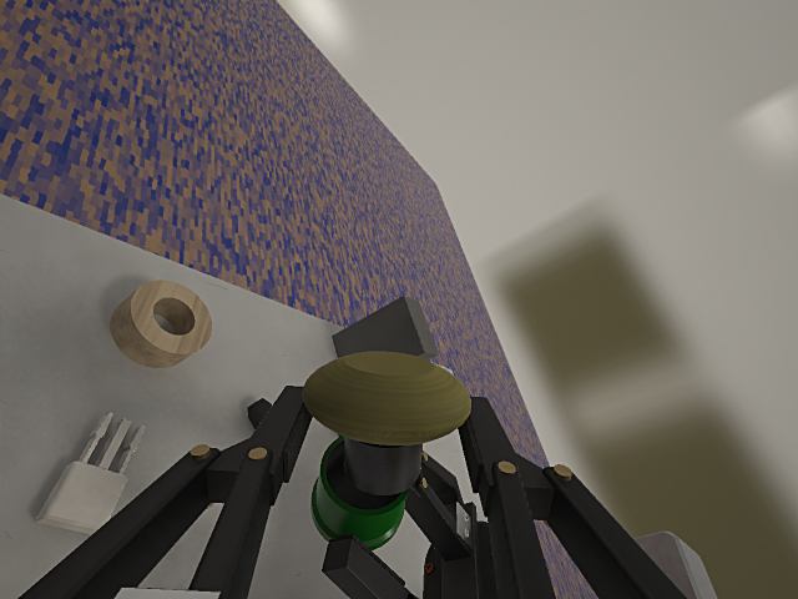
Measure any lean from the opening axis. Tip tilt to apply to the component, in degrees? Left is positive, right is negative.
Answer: +11°
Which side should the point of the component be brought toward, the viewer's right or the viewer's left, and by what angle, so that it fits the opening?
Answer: The viewer's left, 11°
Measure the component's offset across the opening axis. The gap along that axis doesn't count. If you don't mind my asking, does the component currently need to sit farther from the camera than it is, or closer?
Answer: farther
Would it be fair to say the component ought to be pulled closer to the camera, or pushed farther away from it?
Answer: pushed
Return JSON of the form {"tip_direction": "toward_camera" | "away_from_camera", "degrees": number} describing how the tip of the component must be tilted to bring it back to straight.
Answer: {"tip_direction": "away_from_camera", "degrees": 14}
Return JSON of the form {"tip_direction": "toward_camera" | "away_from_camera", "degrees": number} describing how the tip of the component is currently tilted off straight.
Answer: {"tip_direction": "toward_camera", "degrees": 14}
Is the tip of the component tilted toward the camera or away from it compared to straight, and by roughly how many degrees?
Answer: Toward the camera, 14°
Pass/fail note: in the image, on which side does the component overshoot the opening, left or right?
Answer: Right
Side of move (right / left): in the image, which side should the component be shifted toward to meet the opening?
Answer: Left
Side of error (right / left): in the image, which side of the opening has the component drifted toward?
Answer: Right
